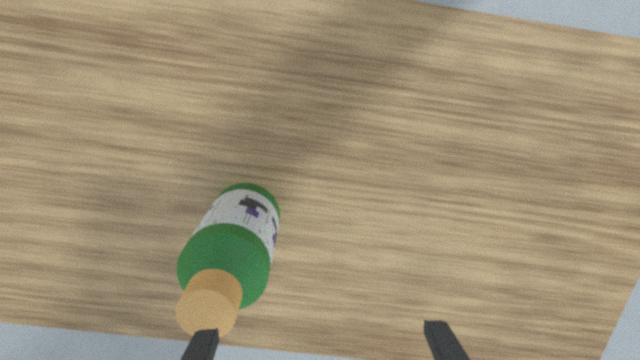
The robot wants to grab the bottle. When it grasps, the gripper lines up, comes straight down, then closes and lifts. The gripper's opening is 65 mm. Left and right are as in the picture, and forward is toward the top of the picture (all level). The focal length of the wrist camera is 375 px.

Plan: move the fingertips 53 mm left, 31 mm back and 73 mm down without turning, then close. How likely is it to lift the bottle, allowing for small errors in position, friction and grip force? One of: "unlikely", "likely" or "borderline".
likely

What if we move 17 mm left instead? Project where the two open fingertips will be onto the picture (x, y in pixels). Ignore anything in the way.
(164, 334) and (369, 326)

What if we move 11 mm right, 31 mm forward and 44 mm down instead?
(266, 192) and (427, 186)

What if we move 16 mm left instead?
(169, 334) and (374, 326)

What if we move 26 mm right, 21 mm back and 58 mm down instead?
(304, 283) and (439, 278)

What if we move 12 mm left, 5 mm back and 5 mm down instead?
(186, 337) and (381, 330)

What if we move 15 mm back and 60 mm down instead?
(251, 271) and (385, 266)

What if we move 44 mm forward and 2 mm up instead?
(204, 208) and (438, 199)
